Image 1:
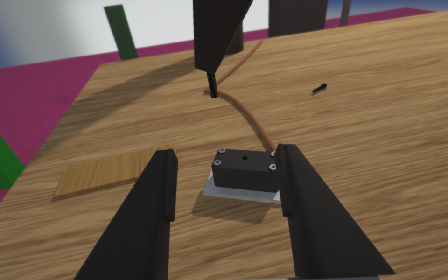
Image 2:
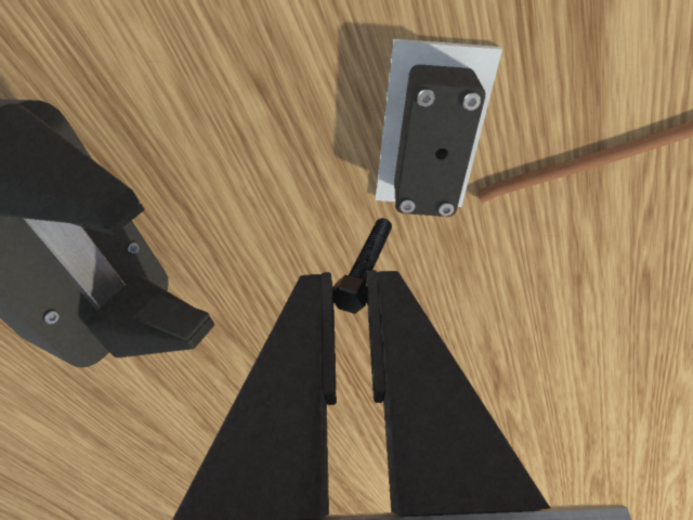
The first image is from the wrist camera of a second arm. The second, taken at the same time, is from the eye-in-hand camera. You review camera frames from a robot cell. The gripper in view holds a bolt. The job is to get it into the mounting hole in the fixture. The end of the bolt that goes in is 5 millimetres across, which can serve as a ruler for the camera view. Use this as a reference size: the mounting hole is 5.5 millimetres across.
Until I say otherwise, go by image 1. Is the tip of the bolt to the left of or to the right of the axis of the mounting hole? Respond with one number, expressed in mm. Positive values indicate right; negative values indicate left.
-19.1
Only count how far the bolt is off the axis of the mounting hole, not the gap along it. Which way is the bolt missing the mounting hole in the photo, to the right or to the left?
It's missing it to the left.
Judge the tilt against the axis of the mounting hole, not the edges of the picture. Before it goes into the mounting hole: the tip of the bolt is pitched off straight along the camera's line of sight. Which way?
Away from the lens
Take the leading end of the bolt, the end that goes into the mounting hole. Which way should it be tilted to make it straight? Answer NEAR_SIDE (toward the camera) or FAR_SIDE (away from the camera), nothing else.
NEAR_SIDE
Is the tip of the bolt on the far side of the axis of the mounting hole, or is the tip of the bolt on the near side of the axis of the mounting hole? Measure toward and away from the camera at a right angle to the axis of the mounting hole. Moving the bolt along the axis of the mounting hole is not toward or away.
near side
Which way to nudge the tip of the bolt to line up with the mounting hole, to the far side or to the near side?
far side
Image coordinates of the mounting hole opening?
(244, 158)
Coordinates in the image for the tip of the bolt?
(214, 96)
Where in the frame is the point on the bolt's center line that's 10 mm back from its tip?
(212, 84)
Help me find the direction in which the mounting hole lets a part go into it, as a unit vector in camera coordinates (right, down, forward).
[0.10, 0.81, 0.58]
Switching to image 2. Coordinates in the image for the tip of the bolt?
(384, 224)
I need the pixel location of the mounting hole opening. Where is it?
(441, 154)
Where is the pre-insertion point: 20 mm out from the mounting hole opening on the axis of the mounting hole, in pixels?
(447, 176)
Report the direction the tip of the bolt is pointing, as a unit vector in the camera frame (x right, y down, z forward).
[0.34, -0.63, 0.70]
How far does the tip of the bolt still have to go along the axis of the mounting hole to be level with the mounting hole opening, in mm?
75.4 mm
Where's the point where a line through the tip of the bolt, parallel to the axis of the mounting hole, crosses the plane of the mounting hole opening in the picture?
(382, 120)
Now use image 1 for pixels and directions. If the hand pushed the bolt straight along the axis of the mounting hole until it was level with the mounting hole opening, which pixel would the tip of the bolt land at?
(225, 177)
